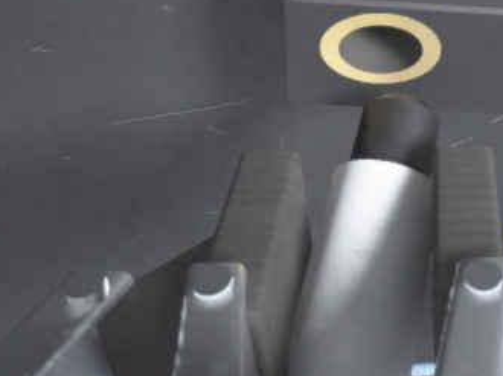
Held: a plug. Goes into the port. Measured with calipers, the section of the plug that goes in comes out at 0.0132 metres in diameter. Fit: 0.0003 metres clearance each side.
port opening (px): [380, 50]
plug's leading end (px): [403, 108]
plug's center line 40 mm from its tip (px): [346, 369]
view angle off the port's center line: 55°
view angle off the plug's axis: 61°
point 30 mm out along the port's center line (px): [373, 233]
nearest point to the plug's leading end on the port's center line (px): [379, 74]
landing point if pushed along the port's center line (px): [403, 84]
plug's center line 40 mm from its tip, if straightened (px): [400, 373]
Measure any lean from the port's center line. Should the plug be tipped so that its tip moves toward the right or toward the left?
Its tip should move toward the left.
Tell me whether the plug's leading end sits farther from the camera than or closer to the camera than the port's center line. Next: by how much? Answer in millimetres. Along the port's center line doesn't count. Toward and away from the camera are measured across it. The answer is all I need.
farther, 10.1 mm
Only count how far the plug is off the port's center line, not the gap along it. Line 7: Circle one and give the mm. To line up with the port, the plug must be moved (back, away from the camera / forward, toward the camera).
Forward, toward the camera, 10.1 mm
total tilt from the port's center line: 10°
